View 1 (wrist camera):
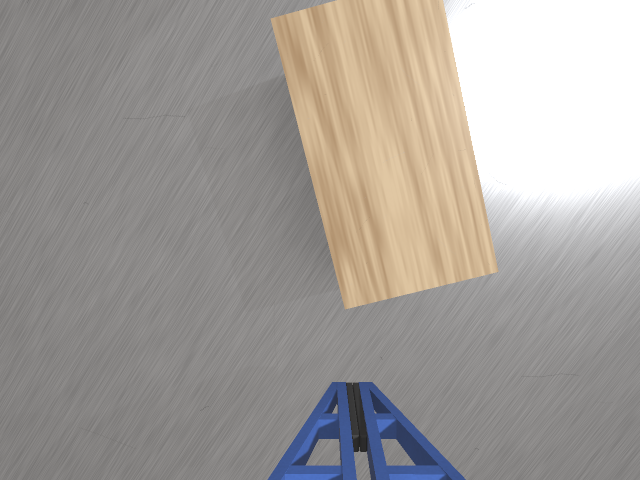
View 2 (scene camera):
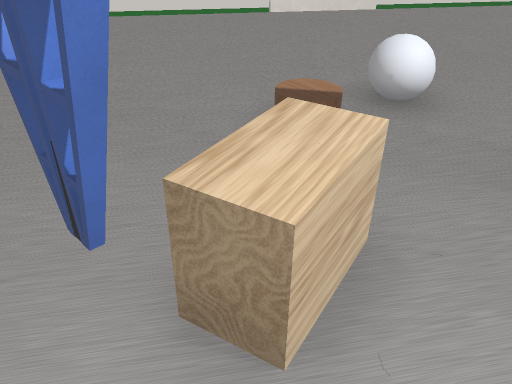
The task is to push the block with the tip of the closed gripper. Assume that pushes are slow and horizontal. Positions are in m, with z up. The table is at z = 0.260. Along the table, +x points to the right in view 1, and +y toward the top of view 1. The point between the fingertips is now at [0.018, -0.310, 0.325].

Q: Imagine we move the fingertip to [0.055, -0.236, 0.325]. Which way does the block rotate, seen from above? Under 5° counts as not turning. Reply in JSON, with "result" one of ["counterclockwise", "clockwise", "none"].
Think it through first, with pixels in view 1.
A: The push goes from [352, 388] to [459, 186].
In view 1, it goes mostly up.
The center of mass is at [375, 155]. Projected to the push's height, it's at [385, 151].
The push's line passes right of the center of mass.
Pushing up, right of the center of mass, turns it counterclockwise.
Answer: {"result": "counterclockwise"}

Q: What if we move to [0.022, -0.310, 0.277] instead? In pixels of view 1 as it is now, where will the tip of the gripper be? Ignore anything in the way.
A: [354, 341]

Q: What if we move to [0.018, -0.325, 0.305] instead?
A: [348, 400]

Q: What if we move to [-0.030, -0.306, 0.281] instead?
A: [244, 336]
